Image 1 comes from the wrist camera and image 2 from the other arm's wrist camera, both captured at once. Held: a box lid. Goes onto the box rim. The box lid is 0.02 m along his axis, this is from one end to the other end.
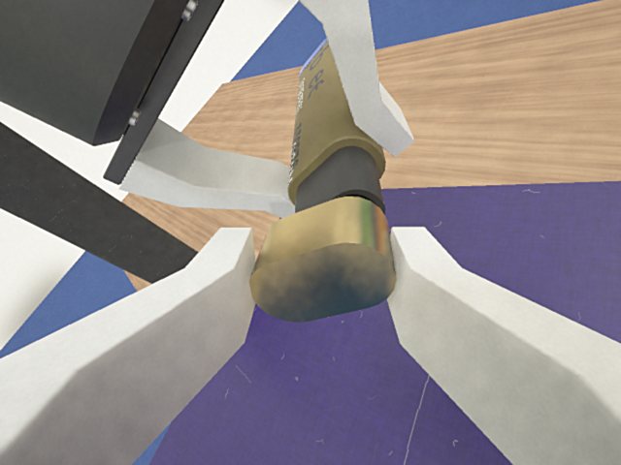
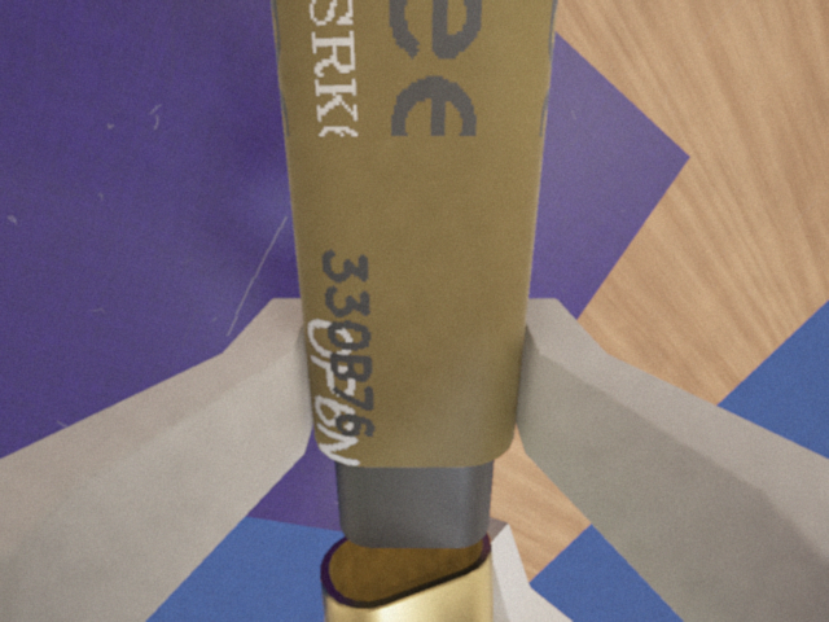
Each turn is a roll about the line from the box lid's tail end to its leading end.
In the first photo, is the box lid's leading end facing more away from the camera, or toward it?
away
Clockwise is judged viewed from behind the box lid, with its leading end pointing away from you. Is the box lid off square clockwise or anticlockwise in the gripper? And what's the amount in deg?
25 degrees anticlockwise
